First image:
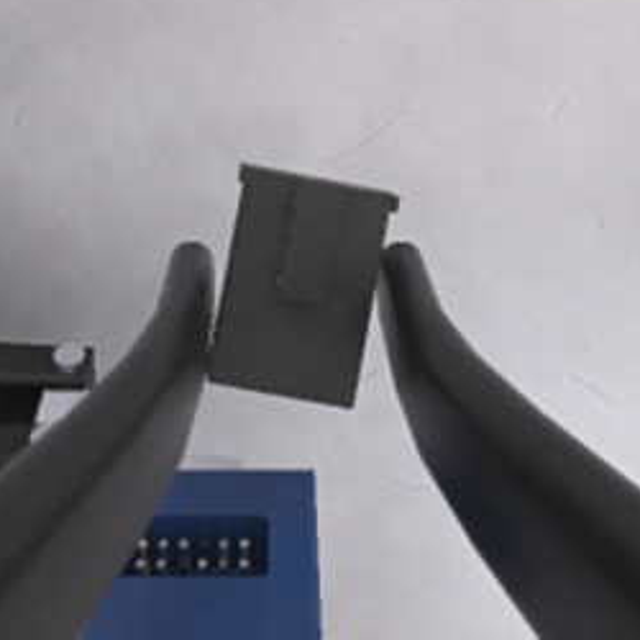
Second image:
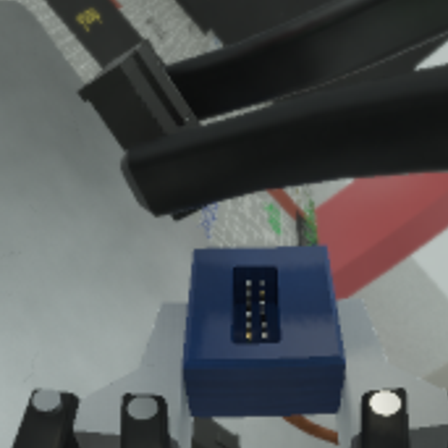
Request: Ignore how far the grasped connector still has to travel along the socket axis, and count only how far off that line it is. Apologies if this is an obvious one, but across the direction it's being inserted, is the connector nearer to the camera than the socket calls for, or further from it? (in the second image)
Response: further

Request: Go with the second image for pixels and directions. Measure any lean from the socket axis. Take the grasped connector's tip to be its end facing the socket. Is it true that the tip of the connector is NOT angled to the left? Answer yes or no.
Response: yes

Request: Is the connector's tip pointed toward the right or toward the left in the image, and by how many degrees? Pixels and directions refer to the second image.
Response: Toward the right, 30°

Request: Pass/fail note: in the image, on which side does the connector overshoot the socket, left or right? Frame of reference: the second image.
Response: Left

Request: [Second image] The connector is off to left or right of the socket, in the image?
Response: Left

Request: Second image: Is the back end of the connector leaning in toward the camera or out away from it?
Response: away
